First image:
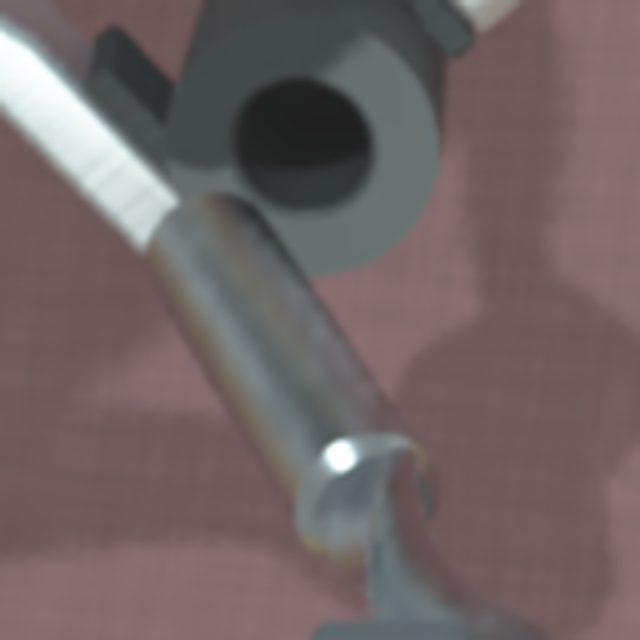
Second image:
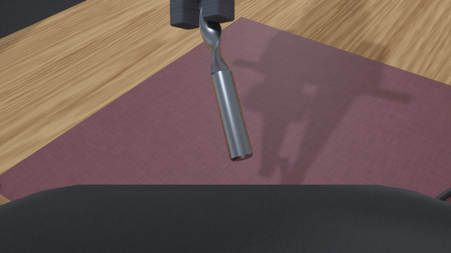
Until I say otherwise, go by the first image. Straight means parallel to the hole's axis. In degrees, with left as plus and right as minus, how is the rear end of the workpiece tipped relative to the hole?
-21.4°
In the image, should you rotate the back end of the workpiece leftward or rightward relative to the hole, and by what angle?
Leftward, 21.4°
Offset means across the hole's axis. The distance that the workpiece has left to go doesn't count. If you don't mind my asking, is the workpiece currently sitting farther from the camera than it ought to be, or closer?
farther
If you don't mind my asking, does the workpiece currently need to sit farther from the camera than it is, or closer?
closer
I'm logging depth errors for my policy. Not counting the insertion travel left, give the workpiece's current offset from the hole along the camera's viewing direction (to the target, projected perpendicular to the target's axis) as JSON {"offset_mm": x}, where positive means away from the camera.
{"offset_mm": 3}
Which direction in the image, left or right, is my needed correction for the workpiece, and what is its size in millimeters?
Right, 4 mm
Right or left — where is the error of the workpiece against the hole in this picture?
Left
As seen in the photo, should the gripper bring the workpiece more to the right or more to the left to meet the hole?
It should bring it more to the right.
